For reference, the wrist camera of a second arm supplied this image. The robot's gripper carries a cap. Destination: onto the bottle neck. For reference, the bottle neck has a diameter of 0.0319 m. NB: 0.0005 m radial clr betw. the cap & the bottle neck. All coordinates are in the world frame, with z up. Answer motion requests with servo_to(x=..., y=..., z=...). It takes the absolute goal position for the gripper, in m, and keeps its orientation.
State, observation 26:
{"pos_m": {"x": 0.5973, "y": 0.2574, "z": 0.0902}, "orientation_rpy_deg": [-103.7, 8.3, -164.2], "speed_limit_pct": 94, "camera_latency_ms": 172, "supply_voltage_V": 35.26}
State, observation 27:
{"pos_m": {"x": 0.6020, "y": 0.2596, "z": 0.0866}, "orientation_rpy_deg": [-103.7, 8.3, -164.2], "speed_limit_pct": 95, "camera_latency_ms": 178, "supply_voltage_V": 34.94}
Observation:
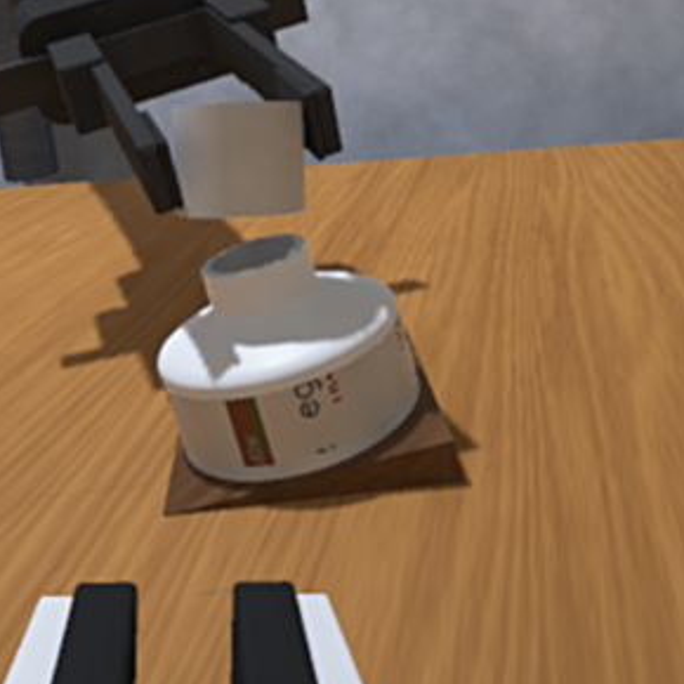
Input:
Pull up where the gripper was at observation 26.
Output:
{"x": 0.5973, "y": 0.2574, "z": 0.0902}
